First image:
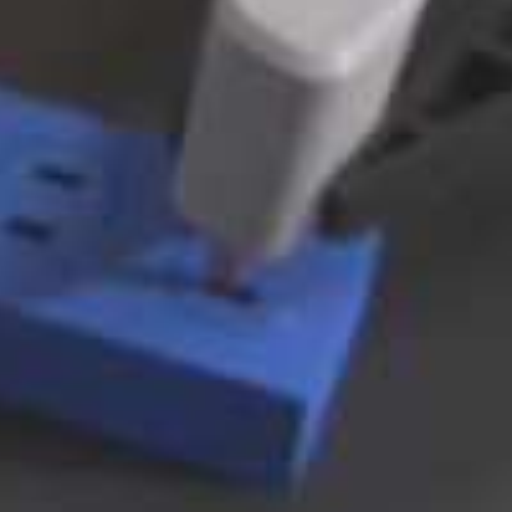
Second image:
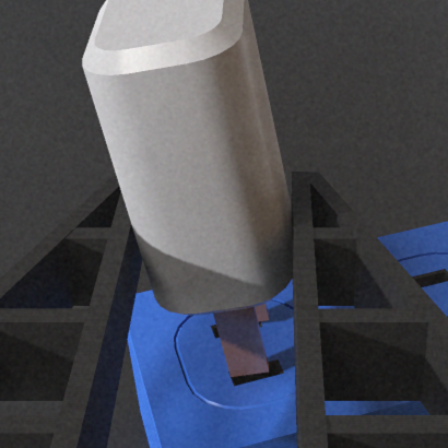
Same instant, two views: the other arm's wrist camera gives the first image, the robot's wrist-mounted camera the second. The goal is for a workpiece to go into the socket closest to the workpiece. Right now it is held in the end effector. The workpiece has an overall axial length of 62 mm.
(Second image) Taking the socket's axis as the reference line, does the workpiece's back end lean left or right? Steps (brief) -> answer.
Tip at (250, 346)
50 mm back along its center line: (183, 85)
If it were straight, that would be at (222, 75)
The difference has a component of 39.4 px left
At about 6.99 px/mm, that's 39.4 / 6.99 = 5.6 mm
Its back end leans asin(5.6 / 50) = 6° that way, so its tip points right
Answer: left
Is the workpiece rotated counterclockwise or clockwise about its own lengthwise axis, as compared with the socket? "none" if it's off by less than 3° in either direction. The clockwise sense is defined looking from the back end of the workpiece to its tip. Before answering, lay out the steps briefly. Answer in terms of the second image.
Across its tip, its midline runs from (232, 349) to (269, 343)
Matched to the socket, that would run from (233, 352) to (268, 340)
So it's rolled about 17° clockwise
Answer: clockwise
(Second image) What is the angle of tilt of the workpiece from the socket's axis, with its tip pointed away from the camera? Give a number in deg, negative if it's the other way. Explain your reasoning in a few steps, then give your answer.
If it were straight, the workpiece would be seen about 50° from end-on
It's seen about 49° from end-on
Its back end leans 50 - 49 = 1° closer to the camera, so its tip points farther from the camera
Answer: 1
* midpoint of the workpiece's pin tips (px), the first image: (242, 257)
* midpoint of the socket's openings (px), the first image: (245, 263)
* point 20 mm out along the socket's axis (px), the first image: (254, 182)
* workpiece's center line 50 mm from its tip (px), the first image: (306, 46)
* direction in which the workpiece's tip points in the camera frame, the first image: [-0.12, 0.51, 0.85]
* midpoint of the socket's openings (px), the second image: (246, 348)
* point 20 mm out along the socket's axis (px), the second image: (235, 250)
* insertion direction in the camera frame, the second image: [0.07, 0.87, 0.49]
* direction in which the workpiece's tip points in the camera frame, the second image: [0.18, 0.84, 0.51]
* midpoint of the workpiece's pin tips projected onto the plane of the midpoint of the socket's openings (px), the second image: (251, 349)
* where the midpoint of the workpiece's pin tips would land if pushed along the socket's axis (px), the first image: (242, 259)
